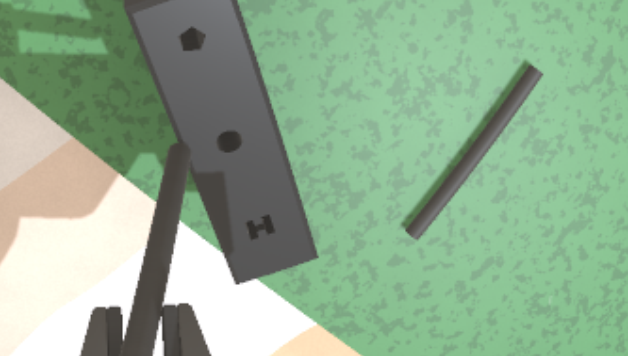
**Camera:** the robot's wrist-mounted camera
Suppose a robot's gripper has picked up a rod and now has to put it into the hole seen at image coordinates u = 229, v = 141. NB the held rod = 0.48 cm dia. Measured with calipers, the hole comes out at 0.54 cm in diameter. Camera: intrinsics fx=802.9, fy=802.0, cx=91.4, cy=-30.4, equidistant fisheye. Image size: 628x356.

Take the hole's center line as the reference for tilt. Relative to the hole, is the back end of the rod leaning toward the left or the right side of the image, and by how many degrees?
Toward the left side, 12 degrees

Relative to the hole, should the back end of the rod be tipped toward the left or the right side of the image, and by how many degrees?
Toward the right side, 12 degrees

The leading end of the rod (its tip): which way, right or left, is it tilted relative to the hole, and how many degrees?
Right, 12°

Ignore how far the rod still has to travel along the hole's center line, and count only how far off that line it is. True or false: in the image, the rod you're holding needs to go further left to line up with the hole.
False

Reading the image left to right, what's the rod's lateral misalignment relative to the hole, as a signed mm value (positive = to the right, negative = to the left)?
-10.2 mm
